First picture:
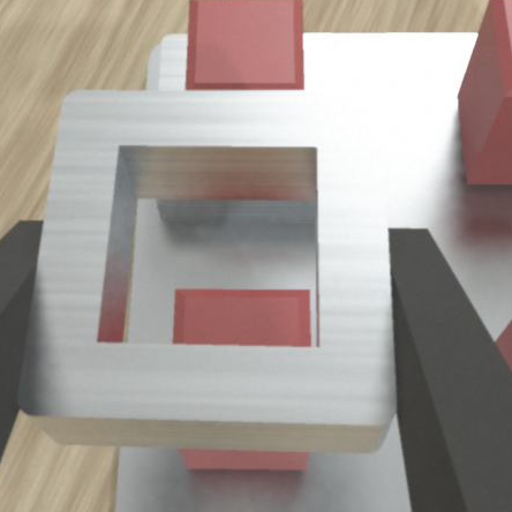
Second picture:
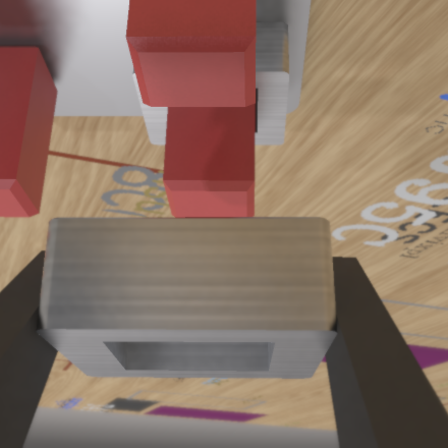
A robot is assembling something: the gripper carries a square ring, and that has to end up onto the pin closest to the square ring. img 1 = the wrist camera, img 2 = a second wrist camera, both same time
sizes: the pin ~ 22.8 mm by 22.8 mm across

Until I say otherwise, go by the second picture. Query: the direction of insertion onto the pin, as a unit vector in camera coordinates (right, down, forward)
[0.04, -0.88, 0.46]
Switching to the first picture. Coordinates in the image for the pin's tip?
(241, 354)
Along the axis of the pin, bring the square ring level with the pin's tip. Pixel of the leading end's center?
(231, 354)
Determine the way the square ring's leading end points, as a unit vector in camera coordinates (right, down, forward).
[0.06, 0.52, 0.85]
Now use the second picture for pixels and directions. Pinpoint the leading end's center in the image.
(194, 259)
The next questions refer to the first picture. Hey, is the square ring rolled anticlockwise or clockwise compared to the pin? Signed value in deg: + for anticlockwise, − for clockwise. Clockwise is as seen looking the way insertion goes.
-1
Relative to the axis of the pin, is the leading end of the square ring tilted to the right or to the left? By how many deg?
1° right
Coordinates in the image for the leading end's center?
(221, 286)
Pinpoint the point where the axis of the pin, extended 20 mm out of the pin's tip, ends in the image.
(237, 318)
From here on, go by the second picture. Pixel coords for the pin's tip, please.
(194, 81)
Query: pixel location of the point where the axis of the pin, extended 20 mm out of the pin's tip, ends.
(189, 178)
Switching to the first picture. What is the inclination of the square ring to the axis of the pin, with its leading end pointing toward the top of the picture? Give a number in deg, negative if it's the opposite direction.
-1
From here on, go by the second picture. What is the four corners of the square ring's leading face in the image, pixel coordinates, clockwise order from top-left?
(45, 216), (331, 216), (306, 291), (95, 291)
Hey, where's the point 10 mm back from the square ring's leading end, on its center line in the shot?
(193, 320)
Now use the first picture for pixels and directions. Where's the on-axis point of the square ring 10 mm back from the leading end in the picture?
(216, 257)
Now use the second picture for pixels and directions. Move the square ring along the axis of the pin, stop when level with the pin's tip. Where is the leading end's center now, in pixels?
(202, 81)
